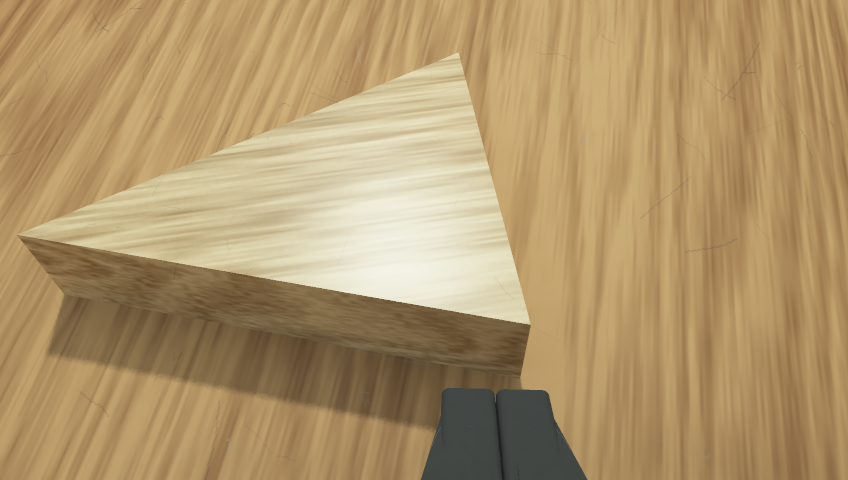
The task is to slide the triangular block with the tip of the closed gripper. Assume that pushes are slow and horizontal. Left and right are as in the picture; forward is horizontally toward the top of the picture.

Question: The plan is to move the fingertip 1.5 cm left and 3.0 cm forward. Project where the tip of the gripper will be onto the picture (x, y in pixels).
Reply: (399, 272)

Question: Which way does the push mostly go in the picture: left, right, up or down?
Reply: up

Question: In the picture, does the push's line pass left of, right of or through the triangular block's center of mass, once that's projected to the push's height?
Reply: Right of it

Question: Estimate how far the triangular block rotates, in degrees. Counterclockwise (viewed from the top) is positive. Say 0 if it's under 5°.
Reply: 10

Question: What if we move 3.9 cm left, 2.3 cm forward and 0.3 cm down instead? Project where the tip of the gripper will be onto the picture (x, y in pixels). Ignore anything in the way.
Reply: (256, 314)
